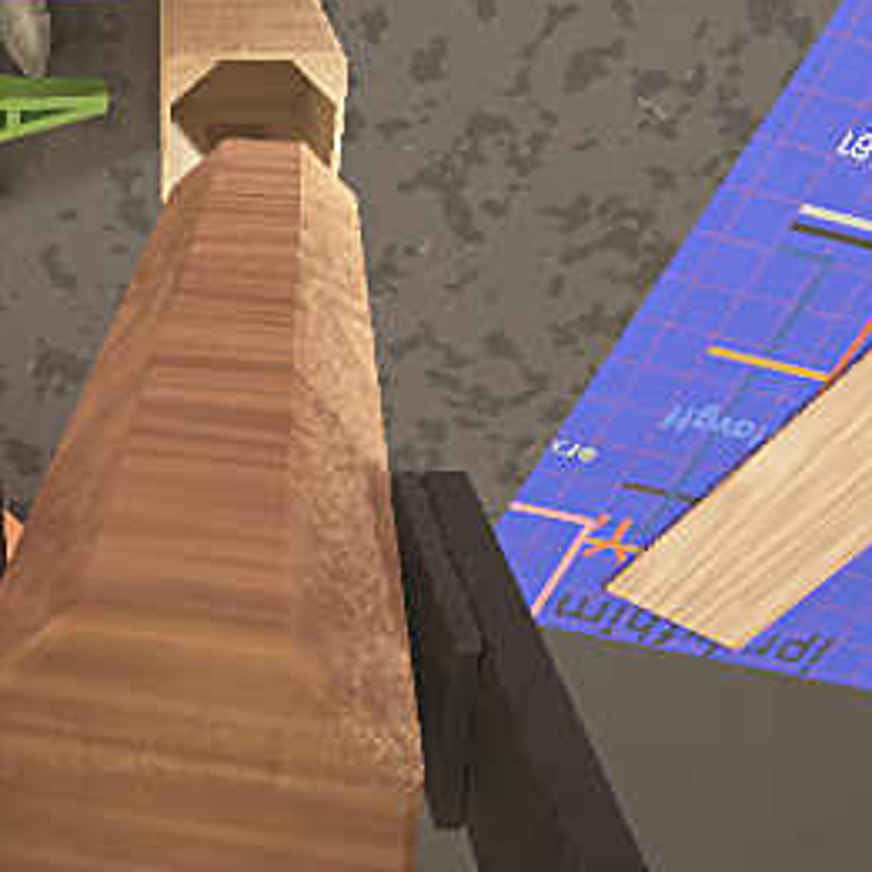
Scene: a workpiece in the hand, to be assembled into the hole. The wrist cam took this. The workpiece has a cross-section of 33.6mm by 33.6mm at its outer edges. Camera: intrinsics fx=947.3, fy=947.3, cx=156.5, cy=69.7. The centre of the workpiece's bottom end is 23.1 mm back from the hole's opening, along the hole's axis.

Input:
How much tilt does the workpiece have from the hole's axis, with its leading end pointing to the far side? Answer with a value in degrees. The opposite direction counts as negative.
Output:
13
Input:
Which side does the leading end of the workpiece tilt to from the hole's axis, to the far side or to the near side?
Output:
far side
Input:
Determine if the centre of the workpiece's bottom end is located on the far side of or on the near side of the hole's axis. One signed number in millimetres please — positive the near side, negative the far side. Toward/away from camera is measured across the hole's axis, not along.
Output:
-6.4
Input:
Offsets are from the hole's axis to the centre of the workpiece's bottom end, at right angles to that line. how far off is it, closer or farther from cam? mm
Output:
farther, 6.4 mm
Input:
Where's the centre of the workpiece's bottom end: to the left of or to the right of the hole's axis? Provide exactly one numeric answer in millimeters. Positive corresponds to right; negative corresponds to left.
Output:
-1.6
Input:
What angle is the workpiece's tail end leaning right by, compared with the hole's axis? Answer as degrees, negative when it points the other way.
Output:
-7
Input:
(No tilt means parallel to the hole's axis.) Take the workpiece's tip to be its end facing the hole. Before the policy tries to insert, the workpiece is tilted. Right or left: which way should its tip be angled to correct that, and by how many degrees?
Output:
Left, 7 degrees
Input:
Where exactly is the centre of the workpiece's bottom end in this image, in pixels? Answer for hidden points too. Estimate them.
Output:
(262, 224)
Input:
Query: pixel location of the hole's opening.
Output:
(252, 135)
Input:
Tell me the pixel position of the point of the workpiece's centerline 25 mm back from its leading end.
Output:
(253, 282)
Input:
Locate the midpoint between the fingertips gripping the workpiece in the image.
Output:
(196, 554)
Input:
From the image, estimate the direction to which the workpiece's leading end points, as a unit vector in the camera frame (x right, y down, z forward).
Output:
[0.16, -0.22, 0.96]
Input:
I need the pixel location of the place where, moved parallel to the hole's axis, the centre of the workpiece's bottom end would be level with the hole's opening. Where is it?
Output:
(250, 163)
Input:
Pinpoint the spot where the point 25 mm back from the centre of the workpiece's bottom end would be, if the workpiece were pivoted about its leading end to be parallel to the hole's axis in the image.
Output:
(278, 309)
